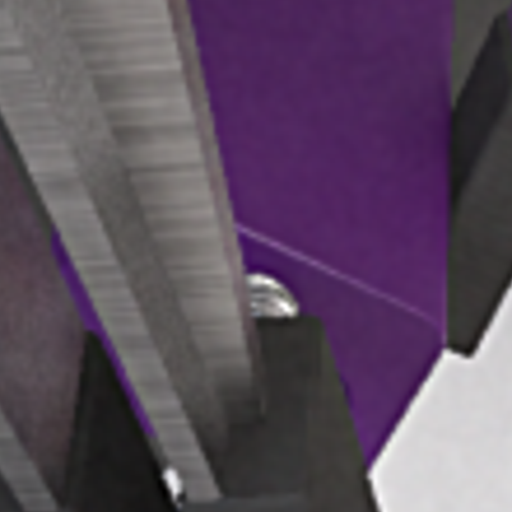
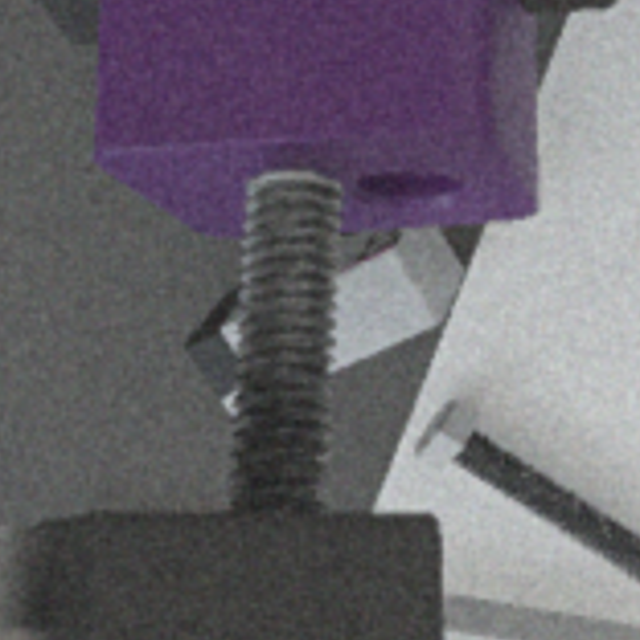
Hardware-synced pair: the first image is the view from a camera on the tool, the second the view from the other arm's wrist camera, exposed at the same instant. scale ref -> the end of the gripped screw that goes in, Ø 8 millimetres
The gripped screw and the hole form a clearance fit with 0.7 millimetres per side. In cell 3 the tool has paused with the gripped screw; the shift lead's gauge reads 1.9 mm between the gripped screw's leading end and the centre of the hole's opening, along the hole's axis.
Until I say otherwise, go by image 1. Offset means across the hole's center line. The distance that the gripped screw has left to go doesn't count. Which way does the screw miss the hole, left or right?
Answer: left
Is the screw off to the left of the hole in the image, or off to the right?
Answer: It's off to the left.
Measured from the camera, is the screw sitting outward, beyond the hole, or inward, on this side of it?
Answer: Inward
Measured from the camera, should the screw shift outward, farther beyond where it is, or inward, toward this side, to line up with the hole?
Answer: Outward
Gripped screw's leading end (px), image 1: [256, 310]
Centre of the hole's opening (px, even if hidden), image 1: [296, 397]
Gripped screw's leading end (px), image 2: [296, 185]
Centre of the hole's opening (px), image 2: [410, 191]
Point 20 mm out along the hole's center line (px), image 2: [411, 410]
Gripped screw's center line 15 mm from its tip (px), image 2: [285, 358]
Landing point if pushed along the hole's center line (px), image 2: [296, 164]
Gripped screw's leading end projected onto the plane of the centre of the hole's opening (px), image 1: [258, 296]
